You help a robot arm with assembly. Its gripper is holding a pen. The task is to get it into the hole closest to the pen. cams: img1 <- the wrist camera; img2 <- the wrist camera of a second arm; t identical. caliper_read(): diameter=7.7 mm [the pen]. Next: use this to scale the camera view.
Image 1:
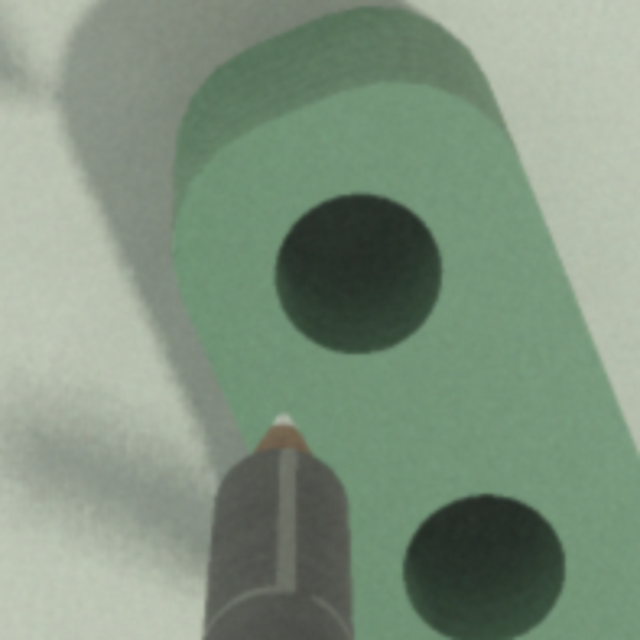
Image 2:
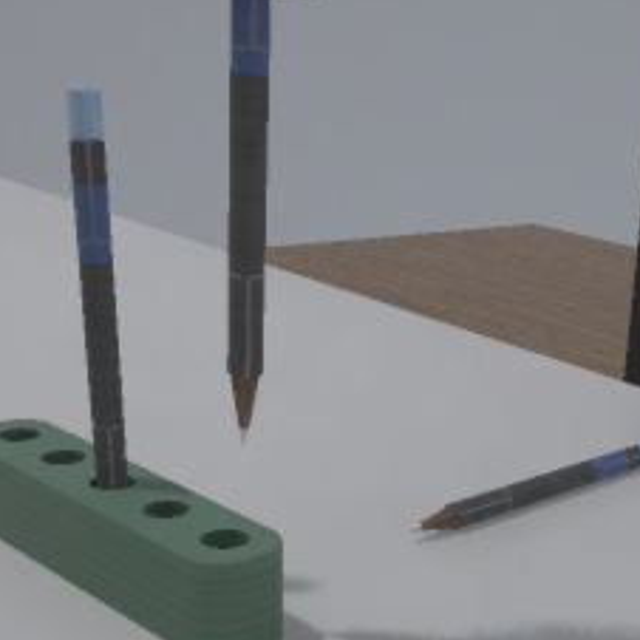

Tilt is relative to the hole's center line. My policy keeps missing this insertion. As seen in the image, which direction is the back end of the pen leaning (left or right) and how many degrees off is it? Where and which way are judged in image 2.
Right, 2.3 degrees
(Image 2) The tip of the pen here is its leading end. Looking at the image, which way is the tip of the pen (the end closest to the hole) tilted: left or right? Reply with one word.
left
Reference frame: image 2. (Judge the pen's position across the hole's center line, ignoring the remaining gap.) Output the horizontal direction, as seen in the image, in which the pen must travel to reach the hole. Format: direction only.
left
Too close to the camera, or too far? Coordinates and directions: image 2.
Too far.
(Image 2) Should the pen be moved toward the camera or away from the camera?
toward the camera
